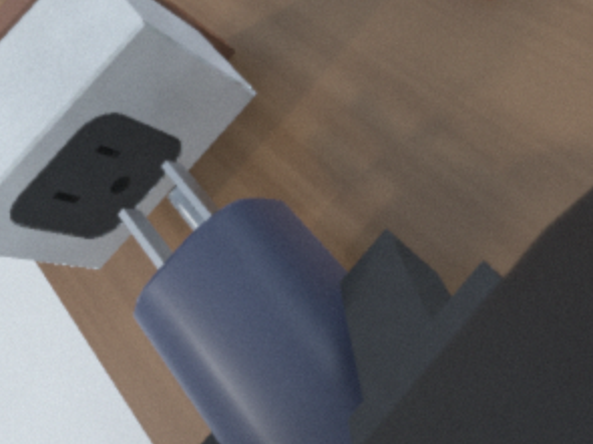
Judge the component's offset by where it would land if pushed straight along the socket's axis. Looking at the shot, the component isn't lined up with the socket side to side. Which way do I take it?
Left
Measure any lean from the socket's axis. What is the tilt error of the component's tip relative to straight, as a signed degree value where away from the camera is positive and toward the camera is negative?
-10°
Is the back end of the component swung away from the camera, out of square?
Yes
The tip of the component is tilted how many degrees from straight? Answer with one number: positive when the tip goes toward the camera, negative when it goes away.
+10°
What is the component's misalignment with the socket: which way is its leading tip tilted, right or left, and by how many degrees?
Left, 4 degrees
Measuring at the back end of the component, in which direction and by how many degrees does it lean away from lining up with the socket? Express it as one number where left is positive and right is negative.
-4°
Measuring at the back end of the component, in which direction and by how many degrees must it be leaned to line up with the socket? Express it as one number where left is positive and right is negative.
+4°
